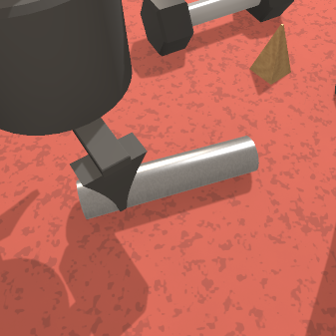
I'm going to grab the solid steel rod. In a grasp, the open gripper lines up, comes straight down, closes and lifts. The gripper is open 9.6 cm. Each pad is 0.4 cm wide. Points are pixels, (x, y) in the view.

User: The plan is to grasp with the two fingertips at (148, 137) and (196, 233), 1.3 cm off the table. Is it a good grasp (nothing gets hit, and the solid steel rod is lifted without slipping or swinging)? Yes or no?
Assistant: Yes
